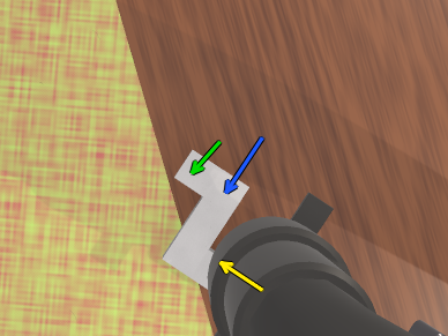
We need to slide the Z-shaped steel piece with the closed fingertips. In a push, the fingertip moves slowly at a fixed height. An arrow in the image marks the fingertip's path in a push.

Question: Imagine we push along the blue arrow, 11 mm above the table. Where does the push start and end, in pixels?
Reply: From [261, 138] to [226, 191]

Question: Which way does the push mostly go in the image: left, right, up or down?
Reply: down

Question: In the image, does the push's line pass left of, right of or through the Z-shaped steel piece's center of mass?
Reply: Through it

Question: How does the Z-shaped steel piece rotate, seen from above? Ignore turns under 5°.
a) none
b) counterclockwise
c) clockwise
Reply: a
